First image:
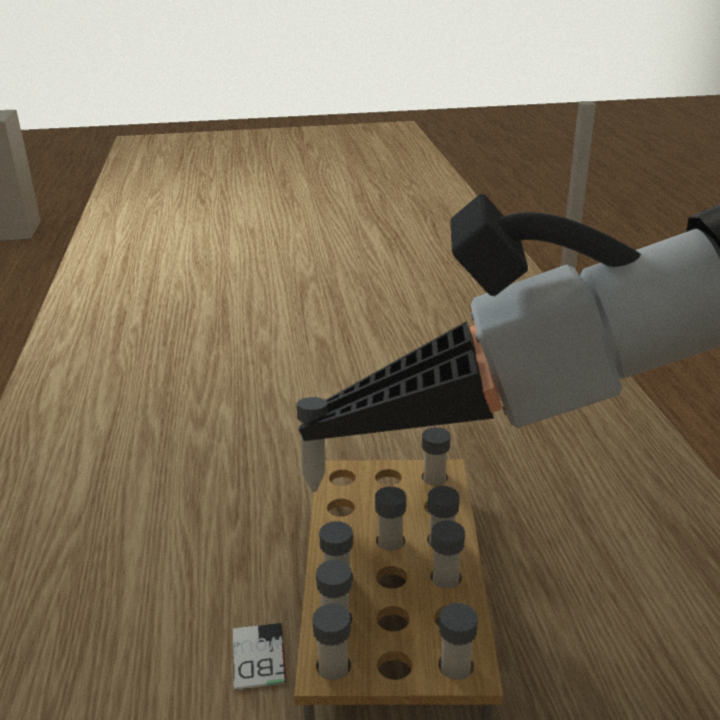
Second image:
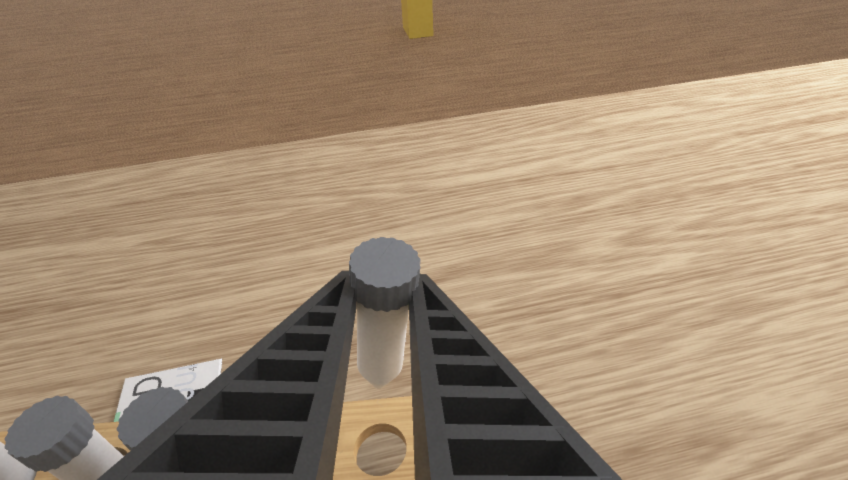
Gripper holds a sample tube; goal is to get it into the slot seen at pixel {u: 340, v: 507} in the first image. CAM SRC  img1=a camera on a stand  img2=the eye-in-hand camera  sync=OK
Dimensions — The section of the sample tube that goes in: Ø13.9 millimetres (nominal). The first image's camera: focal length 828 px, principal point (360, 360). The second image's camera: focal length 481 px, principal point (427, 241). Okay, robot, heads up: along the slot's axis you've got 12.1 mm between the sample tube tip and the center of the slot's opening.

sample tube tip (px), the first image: (314, 490)
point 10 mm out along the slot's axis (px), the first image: (340, 494)
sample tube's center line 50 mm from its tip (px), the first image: (312, 413)
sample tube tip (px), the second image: (378, 384)
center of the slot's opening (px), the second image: (380, 448)
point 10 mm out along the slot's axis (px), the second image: (376, 433)
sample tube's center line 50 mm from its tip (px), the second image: (384, 279)
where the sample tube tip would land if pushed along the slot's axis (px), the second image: (382, 403)
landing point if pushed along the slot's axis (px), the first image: (314, 506)

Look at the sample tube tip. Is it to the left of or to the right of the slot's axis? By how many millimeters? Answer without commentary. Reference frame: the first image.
left, 15.3 mm

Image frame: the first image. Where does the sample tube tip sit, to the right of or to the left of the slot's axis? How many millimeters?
left, 15.3 mm

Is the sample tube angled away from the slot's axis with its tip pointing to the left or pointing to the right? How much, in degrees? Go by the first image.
left, 1°

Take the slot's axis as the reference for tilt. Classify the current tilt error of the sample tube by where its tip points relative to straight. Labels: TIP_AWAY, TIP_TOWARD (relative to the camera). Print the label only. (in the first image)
TIP_TOWARD

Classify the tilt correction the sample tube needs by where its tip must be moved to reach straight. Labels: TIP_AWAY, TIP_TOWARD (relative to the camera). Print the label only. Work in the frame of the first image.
TIP_AWAY

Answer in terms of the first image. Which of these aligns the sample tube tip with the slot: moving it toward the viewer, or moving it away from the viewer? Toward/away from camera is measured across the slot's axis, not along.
toward

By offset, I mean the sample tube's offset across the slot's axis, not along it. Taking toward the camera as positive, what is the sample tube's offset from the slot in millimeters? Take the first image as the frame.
-2.0 mm
